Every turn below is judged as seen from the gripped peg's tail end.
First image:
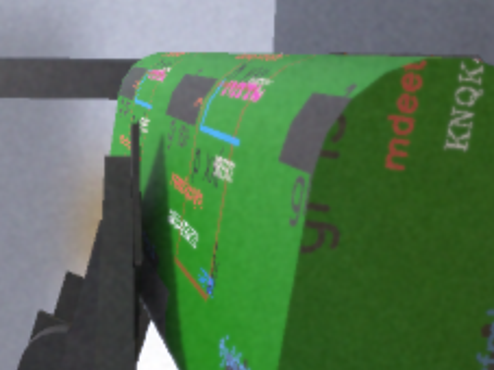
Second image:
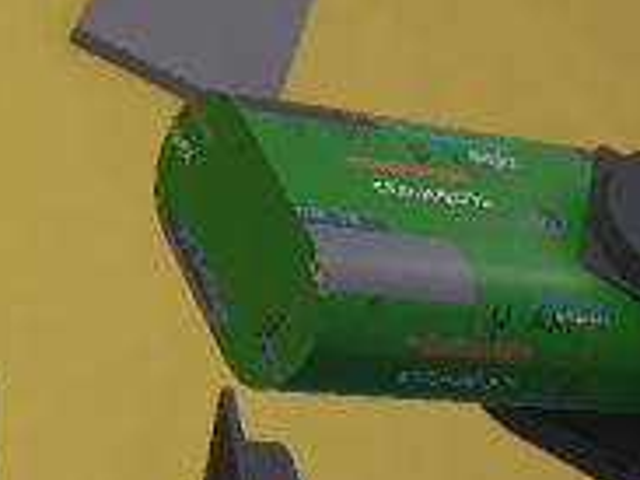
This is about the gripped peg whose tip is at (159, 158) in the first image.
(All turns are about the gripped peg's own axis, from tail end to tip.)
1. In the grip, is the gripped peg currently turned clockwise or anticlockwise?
Clockwise
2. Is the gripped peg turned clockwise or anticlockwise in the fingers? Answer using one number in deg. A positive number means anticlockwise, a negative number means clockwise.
-8
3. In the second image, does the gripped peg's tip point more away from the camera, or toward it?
Toward
